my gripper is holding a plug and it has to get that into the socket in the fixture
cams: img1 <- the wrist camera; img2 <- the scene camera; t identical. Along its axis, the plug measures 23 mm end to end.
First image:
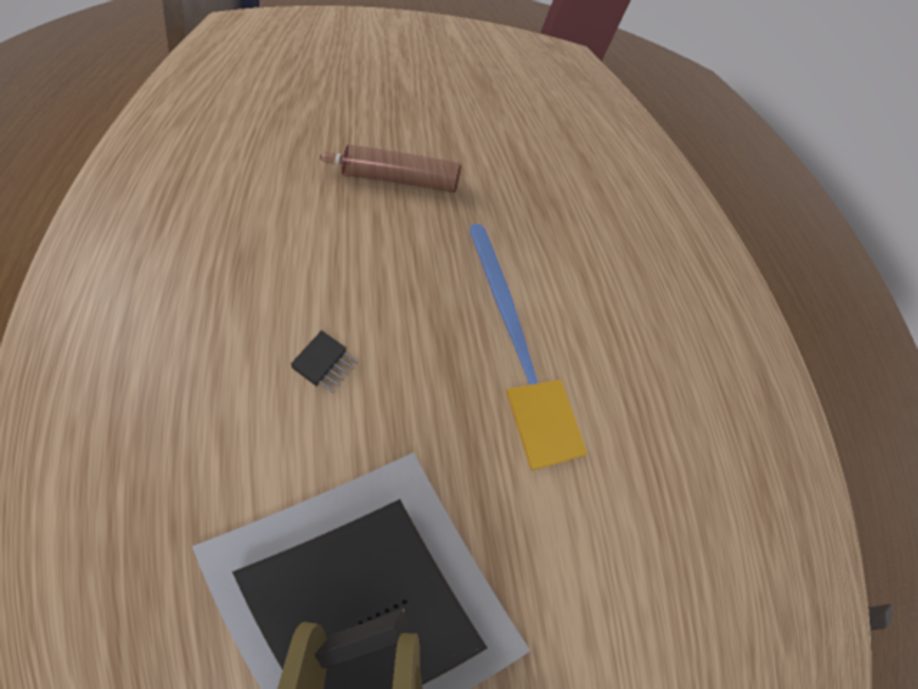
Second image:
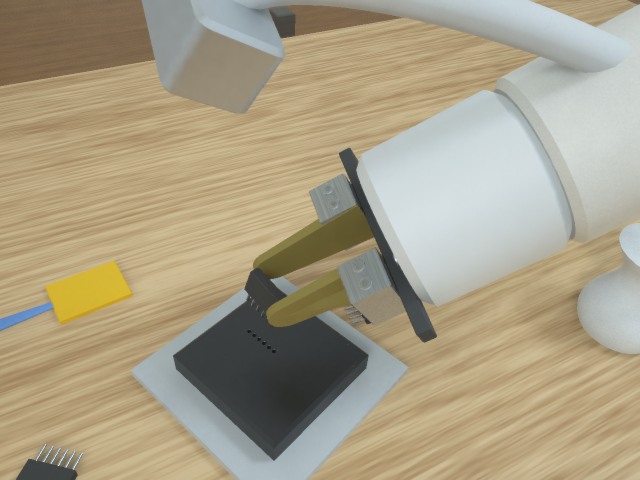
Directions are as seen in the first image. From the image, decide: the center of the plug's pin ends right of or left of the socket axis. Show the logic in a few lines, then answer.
Leading end at (374, 620), socket at (382, 613)
Gap along the axis ≈ 26.3 mm
Pushed straight in, it lands at (372, 609)
Its miss has a component of 10.7 px left
Scale that way ≈ 2.9 px/mm
Offset = 10.7 / 2.9 = 3.7 mm
So: Left
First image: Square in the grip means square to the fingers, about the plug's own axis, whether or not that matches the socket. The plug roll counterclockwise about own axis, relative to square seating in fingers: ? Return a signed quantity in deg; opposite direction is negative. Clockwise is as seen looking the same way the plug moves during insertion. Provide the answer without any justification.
+27
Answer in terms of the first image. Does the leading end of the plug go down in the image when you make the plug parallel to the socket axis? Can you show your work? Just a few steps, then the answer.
Leading end at (374, 620)
20 mm back along its center line: (359, 644)
If it were straight, that would be at (377, 632)
The difference has a component of 13.9 px down in the image
At about 3.79 px/mm, that's 13.9 / 3.79 = 3.7 mm
Its rear end leans asin(3.7 / 20) = 11° that way, so its leading end points up in the image
So: Yes
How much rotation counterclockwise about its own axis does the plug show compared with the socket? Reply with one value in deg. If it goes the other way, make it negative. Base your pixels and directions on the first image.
-2
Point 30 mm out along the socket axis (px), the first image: (388, 626)
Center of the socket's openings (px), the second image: (261, 341)
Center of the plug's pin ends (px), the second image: (259, 313)
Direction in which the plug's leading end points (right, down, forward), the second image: [-0.29, 0.59, 0.75]
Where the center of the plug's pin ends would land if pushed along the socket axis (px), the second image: (261, 347)
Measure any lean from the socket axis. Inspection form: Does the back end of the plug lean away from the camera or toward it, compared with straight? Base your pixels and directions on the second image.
The back end leans 10° toward the camera.
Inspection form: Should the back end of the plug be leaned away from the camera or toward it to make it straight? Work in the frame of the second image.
The back end should be leaned 10° away from the camera.
